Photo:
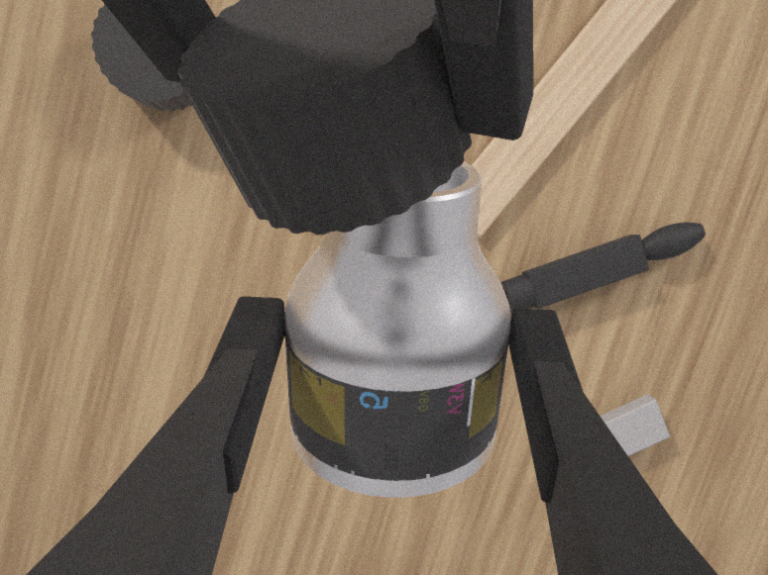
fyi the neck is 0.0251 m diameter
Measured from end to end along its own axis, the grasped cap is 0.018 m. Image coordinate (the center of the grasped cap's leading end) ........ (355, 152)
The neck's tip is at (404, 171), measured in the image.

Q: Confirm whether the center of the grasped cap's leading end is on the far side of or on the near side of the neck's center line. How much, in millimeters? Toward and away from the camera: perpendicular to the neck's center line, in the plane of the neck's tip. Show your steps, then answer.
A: Leading end at (355, 152), neck at (404, 171)
Gap along the axis ≈ 7.0 mm
Pushed straight on, it lands at (355, 201)
Its miss has a component of 32.0 px to the near side
Scale that way ≈ 2.23 px/mm
Offset = 32.0 / 2.23 = 14.3 mm
Answer: near side, 14.3 mm
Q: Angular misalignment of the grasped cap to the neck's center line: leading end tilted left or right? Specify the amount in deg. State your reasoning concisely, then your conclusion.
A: Leading end at (355, 152)
10 mm back along its center line: (331, 86)
If it were straight, that would be at (356, 75)
The difference has a component of 23.7 px left
At about 7.9 px/mm, that's 23.7 / 7.9 = 3.0 mm
Its tail end leans asin(3.0 / 10) = 17° that way, so its leading end points right
Answer: right, 17 deg
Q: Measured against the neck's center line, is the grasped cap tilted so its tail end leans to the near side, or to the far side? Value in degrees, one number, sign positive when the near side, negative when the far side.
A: 18
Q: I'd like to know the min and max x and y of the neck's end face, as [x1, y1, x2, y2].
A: [328, 148, 479, 197]
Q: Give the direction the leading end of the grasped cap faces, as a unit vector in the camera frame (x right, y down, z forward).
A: [0.23, 0.61, 0.76]
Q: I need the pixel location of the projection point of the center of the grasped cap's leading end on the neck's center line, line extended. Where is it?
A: (406, 126)
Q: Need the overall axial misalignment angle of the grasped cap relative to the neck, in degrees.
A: 25 deg
